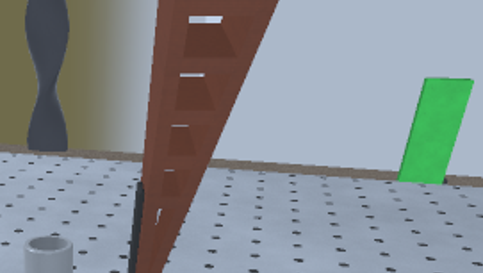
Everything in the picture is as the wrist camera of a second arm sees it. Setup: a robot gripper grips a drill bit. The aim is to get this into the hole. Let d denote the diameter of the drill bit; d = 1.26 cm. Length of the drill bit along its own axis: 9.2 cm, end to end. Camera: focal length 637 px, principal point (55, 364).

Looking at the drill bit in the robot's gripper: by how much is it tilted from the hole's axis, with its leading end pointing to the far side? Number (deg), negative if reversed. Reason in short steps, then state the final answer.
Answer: If it were straight, the drill bit would be seen about 78° from end-on
It's seen about 78° from end-on
Its tail end leans 78 - 78 = 0°
Answer: 0
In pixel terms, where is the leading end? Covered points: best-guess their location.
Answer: (47, 149)
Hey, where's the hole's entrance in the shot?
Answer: (48, 243)
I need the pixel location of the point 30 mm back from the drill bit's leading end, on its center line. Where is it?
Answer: (47, 40)
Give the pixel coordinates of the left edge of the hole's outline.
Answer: (28, 243)
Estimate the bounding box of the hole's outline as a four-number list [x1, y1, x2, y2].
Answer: [28, 236, 68, 250]
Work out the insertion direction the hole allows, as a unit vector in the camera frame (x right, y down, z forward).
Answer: [0.00, 0.86, 0.51]
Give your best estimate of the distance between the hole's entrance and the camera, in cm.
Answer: 21.3 cm
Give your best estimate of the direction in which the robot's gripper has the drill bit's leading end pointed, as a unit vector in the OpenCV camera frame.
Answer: [0.00, 0.86, 0.51]
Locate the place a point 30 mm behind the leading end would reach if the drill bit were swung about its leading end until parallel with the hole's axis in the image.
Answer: (47, 40)
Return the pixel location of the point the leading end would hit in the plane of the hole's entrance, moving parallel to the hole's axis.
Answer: (47, 240)
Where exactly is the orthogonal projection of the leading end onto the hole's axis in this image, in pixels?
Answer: (48, 151)
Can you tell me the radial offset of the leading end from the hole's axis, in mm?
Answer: 3.1 mm
